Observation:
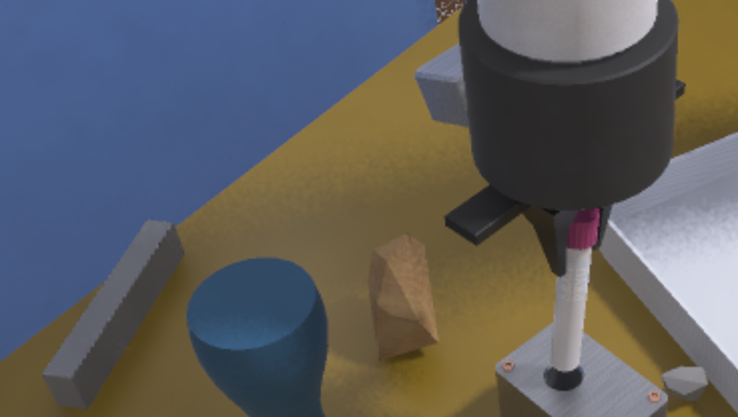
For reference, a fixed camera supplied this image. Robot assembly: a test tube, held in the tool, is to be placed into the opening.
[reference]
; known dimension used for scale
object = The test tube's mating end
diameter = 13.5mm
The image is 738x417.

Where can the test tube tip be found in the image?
(564, 362)

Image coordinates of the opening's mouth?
(563, 375)

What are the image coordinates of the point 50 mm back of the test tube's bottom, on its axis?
(572, 279)

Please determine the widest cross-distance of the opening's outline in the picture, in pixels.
35 px

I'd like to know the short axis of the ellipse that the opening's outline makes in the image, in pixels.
27 px

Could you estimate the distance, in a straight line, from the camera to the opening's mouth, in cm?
54.1 cm

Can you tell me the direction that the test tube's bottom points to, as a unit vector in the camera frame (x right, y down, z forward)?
[-0.10, 0.79, 0.60]

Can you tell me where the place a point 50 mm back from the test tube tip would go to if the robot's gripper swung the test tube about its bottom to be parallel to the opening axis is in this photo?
(560, 287)

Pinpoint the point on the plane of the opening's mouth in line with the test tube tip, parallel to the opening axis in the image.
(565, 376)

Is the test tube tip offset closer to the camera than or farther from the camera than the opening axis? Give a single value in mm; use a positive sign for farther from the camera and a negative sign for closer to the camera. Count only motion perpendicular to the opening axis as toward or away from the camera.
-1

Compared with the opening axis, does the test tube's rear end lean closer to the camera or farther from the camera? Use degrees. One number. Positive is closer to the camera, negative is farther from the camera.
-6

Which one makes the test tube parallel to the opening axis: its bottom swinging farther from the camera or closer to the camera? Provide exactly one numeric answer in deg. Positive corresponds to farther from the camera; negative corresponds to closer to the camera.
6

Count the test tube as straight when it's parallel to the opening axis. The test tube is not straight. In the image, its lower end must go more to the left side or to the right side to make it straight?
right

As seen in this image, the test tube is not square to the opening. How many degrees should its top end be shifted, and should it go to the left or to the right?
6 degrees, to the left

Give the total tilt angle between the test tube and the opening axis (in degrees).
8°
